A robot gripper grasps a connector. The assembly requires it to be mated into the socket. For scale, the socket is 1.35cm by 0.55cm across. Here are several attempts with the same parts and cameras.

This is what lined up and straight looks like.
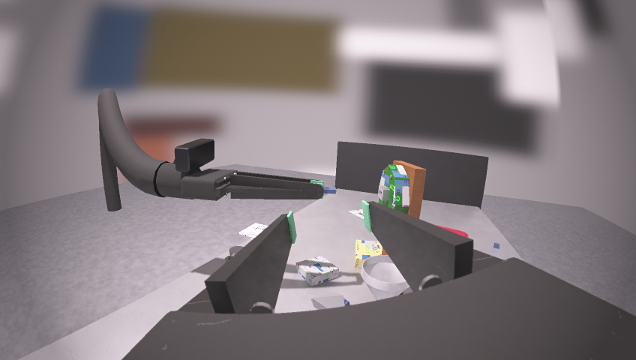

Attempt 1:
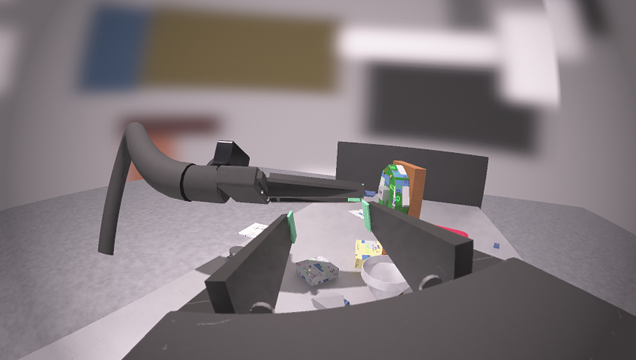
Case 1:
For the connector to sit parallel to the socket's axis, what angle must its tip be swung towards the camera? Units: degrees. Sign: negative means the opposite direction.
-1
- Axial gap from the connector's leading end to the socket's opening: 8 mm

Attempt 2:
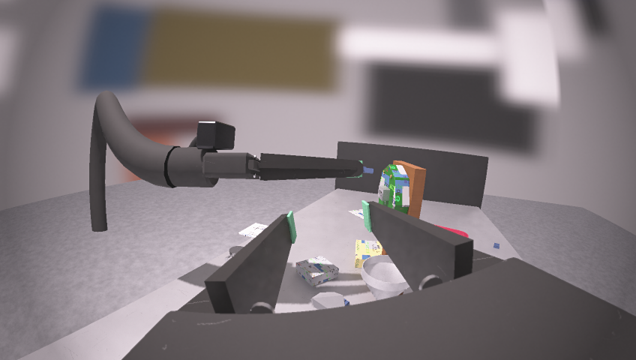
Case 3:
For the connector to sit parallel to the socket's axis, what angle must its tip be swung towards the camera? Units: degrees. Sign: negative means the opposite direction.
-9
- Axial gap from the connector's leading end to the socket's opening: 14 mm

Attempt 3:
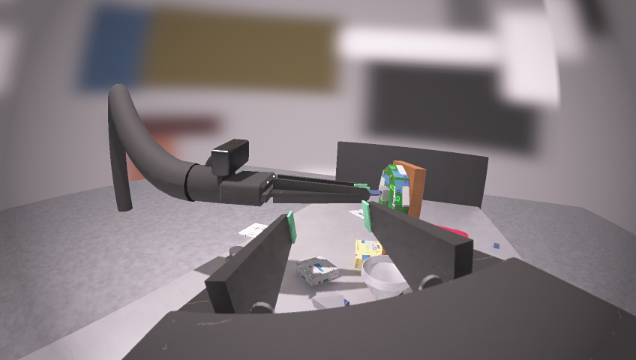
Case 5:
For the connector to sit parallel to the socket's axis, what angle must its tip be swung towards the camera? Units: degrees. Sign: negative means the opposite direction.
-1
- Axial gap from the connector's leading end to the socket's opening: 1 mm

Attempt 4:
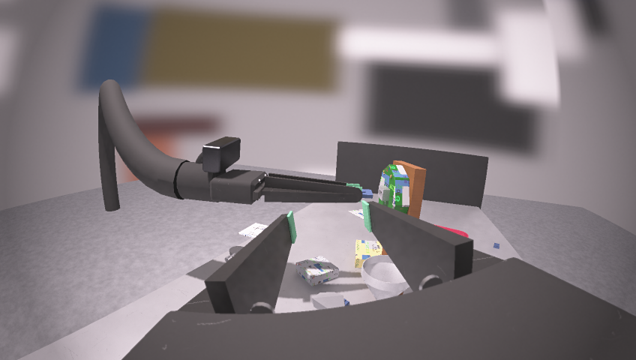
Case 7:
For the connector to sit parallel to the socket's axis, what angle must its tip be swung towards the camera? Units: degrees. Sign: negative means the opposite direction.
3
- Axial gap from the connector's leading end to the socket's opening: 11 mm

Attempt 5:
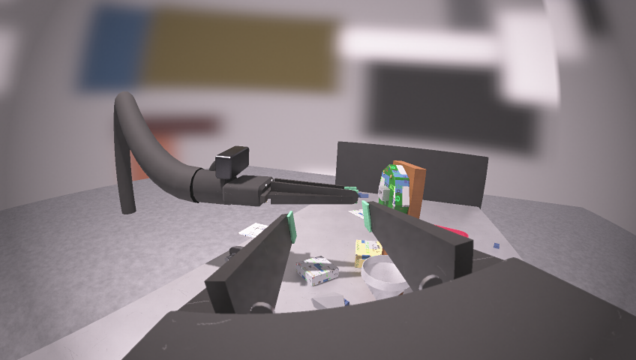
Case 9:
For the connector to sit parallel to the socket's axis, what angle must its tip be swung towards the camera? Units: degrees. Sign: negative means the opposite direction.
0
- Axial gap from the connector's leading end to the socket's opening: 10 mm

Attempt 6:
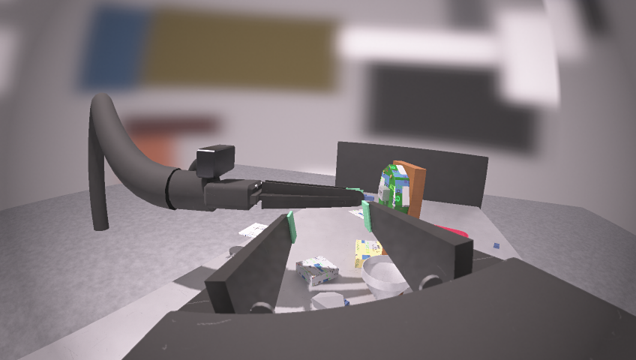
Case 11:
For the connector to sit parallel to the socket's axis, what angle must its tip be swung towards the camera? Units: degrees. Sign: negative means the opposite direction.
-8
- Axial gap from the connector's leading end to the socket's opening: 11 mm
